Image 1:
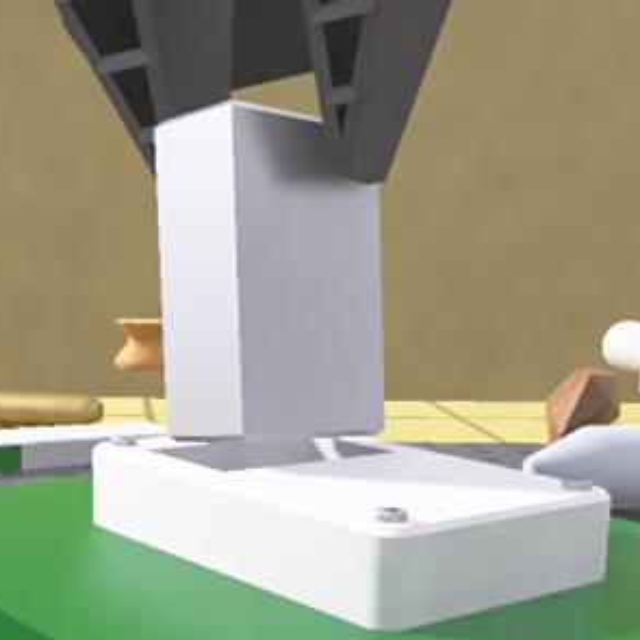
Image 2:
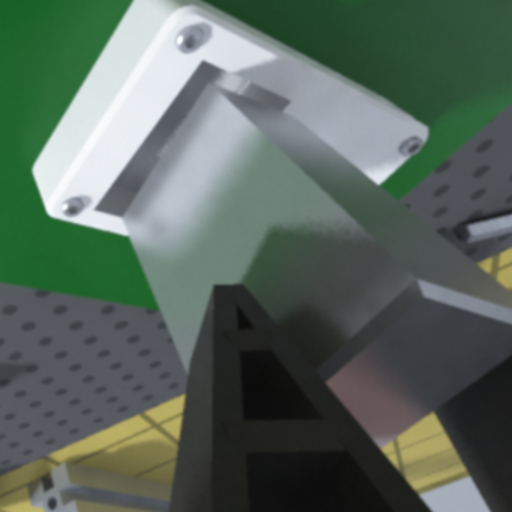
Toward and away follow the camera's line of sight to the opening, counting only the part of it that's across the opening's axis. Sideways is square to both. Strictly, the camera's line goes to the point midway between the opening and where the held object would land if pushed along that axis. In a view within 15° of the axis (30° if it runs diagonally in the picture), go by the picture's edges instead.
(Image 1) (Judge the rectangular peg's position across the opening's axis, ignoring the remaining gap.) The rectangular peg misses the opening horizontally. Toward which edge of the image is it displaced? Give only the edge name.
right
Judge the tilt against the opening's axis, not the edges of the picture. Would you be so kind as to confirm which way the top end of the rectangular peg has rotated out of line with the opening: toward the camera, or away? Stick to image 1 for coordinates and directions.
Away
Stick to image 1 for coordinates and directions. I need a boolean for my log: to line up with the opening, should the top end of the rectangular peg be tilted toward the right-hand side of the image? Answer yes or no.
yes
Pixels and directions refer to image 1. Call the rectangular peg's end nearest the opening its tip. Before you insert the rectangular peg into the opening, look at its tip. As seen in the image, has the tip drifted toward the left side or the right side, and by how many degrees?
The right side, 3 degrees
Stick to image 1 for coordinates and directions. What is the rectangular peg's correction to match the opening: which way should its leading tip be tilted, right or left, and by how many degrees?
Left, 3 degrees
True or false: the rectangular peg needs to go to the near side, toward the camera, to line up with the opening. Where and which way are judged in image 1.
False
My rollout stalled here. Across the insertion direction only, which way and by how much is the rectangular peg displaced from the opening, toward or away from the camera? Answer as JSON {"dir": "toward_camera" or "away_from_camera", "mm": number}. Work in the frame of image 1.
{"dir": "toward_camera", "mm": 2}
